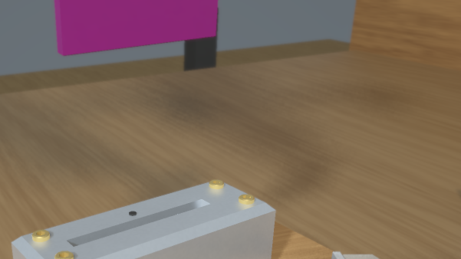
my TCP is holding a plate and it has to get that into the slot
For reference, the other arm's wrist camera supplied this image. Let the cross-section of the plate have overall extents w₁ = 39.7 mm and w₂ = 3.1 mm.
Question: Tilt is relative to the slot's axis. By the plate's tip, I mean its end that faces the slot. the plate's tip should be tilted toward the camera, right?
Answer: yes
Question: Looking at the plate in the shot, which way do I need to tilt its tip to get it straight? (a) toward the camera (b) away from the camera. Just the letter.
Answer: a
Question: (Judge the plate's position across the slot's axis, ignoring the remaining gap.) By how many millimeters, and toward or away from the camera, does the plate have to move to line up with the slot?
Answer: 8.4 mm toward the camera.
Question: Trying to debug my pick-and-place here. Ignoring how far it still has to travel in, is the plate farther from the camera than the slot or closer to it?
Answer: Farther
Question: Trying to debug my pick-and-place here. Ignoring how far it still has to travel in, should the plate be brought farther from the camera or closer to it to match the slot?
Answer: Closer
